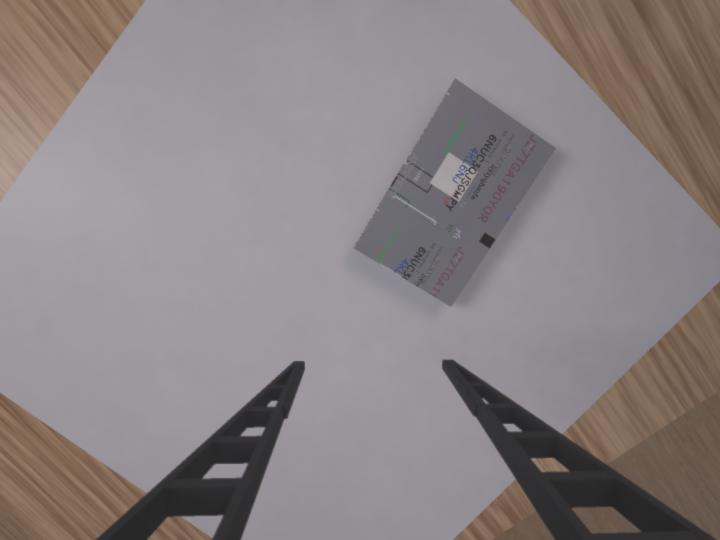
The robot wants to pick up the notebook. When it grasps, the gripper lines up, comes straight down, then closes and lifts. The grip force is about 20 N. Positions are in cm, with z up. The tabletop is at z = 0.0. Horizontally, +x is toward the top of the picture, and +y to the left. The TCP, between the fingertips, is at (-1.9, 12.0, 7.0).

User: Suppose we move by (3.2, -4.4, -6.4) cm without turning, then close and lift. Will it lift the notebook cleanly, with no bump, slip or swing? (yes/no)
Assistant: no

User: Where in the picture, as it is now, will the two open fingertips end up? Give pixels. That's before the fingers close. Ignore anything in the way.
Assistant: (380, 279) and (475, 279)

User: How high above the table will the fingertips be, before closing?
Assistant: 0.6 cm
